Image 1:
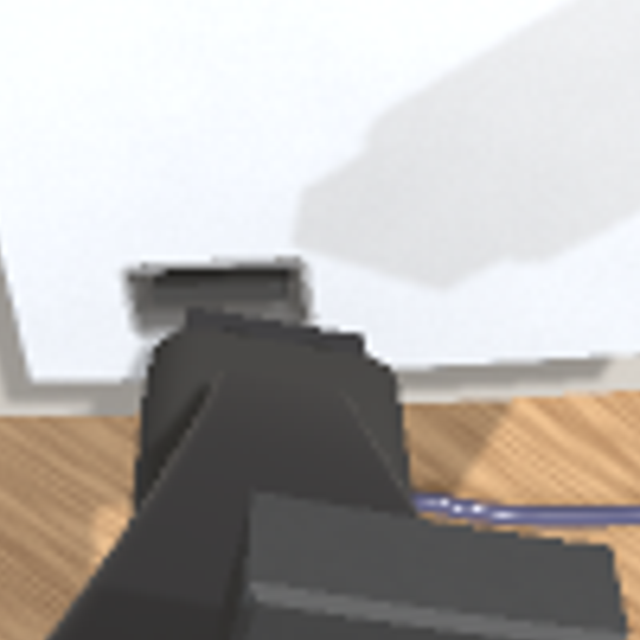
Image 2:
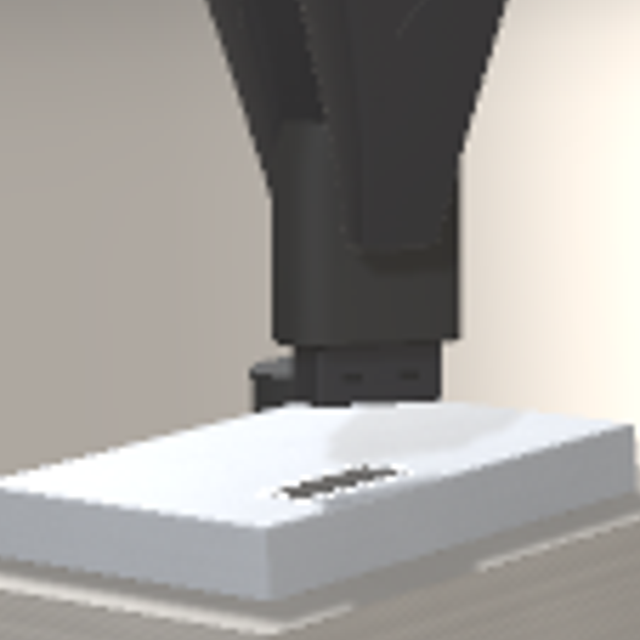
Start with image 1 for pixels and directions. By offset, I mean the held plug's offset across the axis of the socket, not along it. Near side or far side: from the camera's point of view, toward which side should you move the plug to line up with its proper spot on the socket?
Far side
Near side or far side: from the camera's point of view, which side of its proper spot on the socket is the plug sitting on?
Near side
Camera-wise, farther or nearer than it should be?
Nearer
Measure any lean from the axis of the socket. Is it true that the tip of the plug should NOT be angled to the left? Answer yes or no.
yes
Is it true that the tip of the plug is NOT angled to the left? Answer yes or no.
no
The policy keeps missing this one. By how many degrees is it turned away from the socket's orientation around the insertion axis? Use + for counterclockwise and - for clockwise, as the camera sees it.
-18°
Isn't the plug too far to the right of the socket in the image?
Yes
